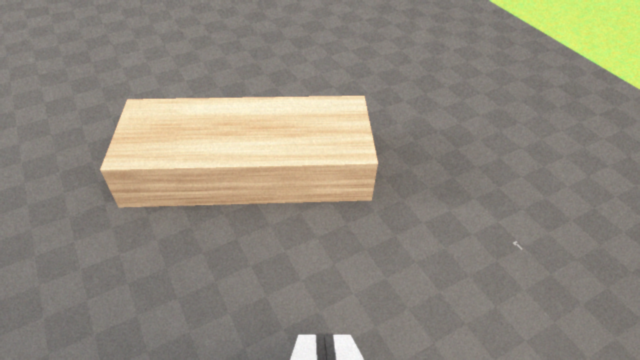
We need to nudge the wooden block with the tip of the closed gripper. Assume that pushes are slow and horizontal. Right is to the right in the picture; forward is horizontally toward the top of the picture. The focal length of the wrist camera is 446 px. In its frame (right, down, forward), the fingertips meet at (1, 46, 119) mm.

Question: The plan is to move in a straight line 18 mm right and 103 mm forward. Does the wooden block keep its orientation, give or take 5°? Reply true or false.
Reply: false

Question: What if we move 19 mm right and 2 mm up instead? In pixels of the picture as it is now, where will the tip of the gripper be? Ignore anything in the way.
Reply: (395, 347)

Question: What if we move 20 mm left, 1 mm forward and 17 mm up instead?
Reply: (243, 318)

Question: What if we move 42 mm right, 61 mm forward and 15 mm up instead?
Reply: (450, 154)
